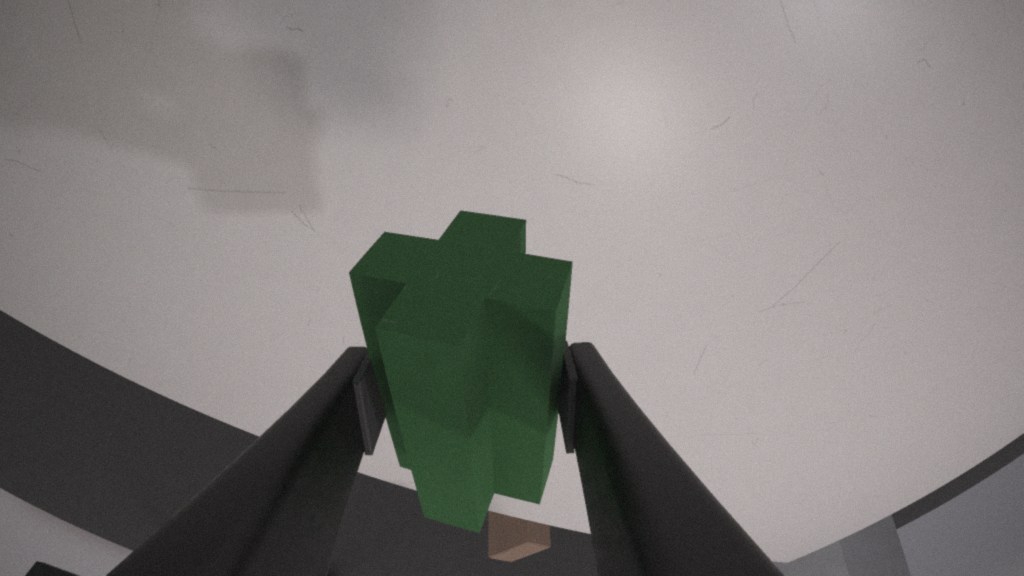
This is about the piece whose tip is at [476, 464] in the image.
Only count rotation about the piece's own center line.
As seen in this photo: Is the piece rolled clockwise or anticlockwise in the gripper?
Clockwise

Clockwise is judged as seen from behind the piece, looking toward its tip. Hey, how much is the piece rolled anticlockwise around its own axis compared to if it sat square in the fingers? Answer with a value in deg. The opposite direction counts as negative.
-18
